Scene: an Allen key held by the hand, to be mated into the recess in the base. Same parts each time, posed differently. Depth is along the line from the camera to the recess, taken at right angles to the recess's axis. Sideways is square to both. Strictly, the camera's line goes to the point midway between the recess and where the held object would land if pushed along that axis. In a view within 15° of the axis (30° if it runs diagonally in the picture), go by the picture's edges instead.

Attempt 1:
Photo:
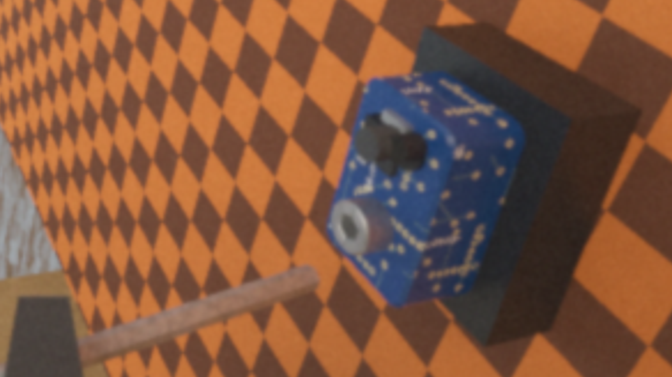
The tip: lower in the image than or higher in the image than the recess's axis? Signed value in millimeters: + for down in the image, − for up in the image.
7.0
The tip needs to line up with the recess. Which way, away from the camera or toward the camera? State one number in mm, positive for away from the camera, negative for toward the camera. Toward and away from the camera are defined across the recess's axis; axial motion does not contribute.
0.6

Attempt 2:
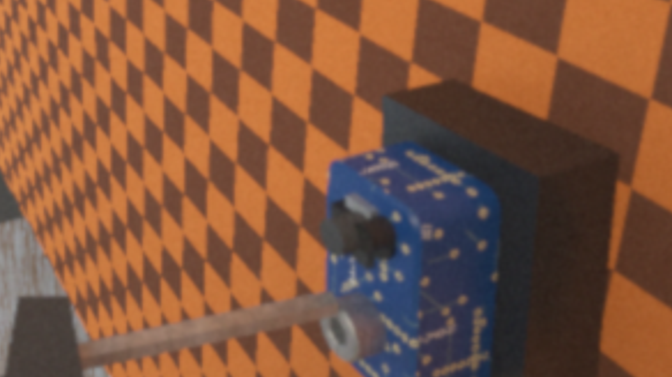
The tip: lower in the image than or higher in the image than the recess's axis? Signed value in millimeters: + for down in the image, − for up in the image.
-4.3
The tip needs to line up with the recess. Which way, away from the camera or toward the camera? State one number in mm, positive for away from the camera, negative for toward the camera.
3.4

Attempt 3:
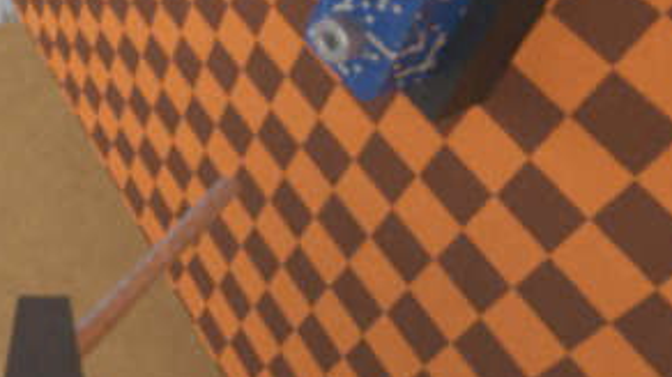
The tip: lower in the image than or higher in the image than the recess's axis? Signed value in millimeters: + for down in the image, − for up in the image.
20.2

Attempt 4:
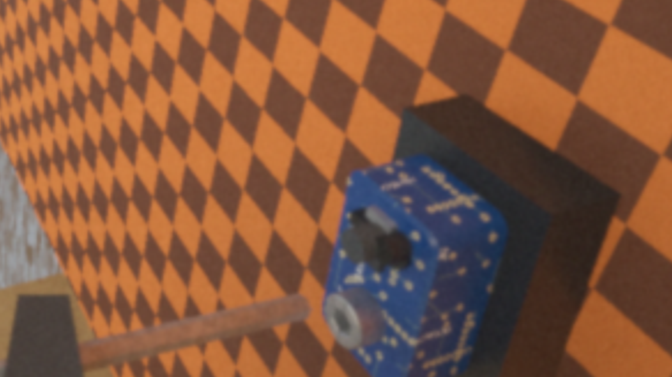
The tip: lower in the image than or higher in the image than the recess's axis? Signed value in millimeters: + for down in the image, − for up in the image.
-4.4
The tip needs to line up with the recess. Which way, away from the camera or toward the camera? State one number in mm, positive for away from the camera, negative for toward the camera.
5.4

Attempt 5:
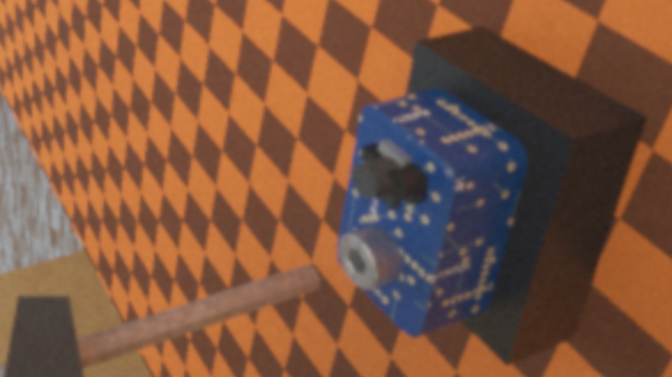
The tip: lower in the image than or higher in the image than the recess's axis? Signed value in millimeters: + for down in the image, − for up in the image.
0.0
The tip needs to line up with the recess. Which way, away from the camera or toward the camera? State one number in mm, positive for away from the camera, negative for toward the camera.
0.0

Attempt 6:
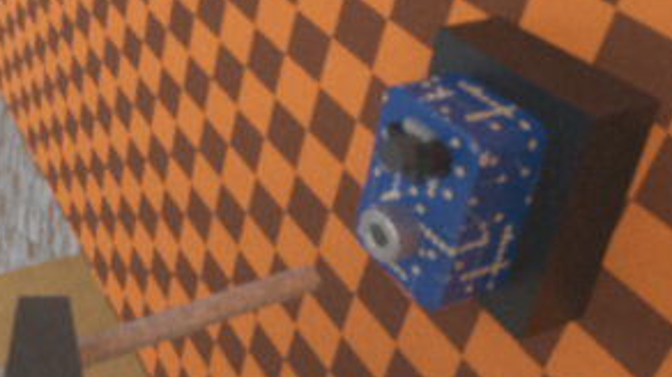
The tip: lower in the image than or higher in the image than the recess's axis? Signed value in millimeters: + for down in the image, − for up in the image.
3.3
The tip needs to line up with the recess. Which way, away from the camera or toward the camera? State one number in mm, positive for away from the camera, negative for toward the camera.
0.8
